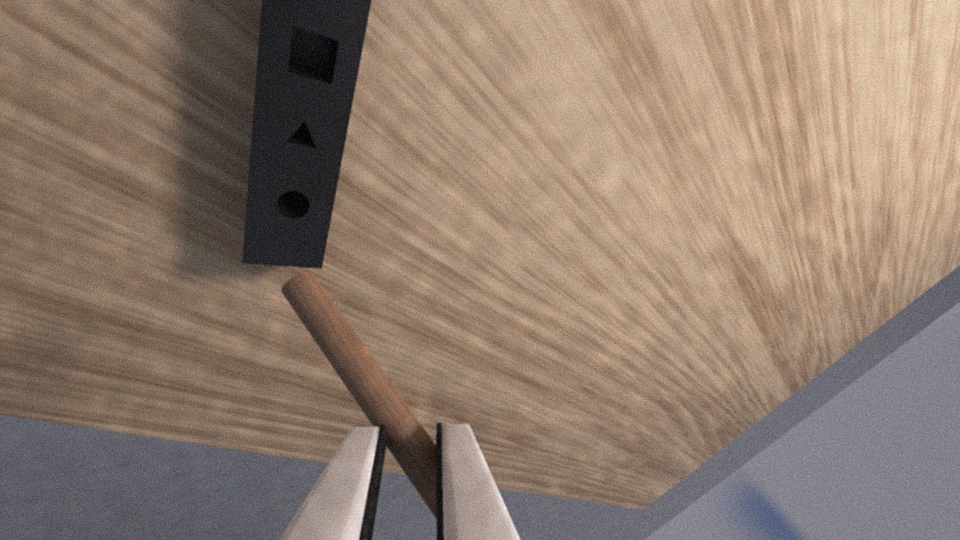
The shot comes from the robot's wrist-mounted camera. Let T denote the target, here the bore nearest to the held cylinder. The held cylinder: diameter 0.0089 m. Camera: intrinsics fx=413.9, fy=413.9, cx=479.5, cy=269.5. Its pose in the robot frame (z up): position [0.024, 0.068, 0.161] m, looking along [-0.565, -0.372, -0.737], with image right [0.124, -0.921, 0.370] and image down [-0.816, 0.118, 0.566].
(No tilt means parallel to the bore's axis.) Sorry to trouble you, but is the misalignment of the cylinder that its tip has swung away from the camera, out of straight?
No
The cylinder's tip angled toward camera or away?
toward
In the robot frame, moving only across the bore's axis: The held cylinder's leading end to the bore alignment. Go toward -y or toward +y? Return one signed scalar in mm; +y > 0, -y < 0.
0
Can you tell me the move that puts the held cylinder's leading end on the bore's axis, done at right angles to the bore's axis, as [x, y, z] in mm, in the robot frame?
[0.0, -0.5, 0.0]
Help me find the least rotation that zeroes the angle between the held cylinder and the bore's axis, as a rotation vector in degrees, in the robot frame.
[-24, 23, 0]
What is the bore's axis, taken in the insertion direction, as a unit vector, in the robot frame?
[0.00, 0.00, -1.00]
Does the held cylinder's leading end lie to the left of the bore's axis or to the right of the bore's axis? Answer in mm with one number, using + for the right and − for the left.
0
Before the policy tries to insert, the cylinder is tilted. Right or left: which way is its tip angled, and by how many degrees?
Left, 25 degrees
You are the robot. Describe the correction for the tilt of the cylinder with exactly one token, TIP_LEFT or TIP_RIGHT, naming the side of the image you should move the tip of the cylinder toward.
TIP_RIGHT
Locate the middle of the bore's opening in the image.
(293, 204)
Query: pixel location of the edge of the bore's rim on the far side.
(294, 218)
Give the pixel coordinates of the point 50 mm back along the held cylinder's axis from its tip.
(411, 445)
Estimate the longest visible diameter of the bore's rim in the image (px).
33 px
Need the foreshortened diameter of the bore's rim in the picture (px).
27 px
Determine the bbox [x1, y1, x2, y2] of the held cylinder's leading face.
[281, 272, 314, 294]
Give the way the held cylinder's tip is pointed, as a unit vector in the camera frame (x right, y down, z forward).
[-0.63, -0.74, 0.25]
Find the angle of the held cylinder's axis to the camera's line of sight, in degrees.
63°
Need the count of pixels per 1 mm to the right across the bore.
3.2
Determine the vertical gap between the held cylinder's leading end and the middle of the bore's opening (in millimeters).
45 mm
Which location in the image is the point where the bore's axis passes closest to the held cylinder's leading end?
(300, 283)
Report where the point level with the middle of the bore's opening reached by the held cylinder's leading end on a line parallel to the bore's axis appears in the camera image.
(292, 205)
